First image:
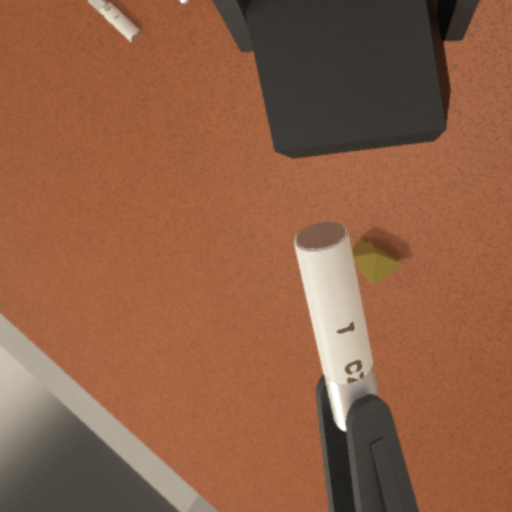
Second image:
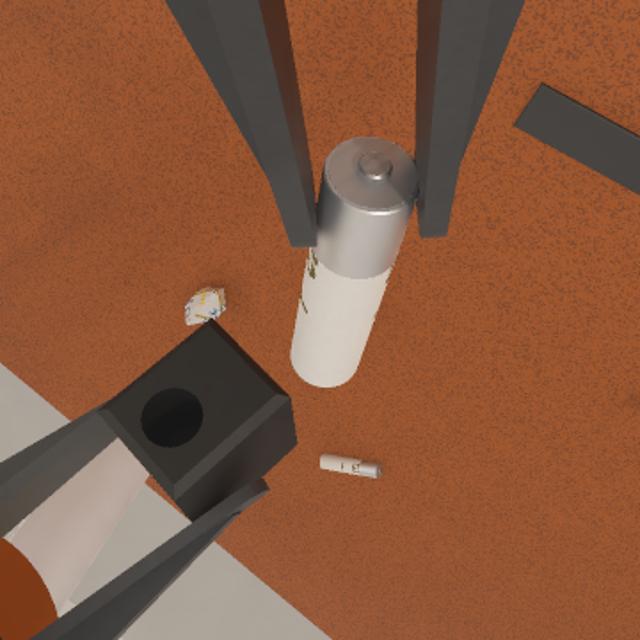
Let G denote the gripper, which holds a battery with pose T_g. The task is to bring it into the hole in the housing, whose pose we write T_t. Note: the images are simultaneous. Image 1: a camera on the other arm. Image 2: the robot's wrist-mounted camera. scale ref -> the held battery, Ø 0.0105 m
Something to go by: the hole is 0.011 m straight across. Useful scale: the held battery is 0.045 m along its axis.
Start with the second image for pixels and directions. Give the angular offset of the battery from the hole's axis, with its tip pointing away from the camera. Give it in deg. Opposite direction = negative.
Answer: -1

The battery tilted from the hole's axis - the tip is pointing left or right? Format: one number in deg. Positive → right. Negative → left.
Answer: -8

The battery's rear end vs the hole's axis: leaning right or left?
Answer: Right

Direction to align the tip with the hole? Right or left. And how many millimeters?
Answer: 26.6 mm left

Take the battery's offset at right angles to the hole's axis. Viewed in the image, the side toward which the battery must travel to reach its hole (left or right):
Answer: Left
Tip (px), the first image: (320, 234)
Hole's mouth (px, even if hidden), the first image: (371, 135)
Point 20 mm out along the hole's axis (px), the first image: (395, 265)
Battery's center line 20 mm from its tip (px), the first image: (338, 320)
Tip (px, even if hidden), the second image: (324, 356)
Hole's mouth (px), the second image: (172, 417)
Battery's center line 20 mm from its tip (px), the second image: (342, 289)
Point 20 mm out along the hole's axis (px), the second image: (148, 376)
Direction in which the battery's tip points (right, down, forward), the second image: [-0.13, 0.50, 0.86]
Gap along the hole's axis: 23.0 mm
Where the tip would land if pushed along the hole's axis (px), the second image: (325, 405)
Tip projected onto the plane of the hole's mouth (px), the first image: (297, 118)

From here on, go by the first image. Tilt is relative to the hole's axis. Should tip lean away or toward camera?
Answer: away

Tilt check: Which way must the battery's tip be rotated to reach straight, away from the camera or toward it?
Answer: The tip must be rotated 8° away from the camera.

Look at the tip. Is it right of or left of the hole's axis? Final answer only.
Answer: Left

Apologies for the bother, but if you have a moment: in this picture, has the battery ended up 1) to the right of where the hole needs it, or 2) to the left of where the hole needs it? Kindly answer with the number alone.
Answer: 2
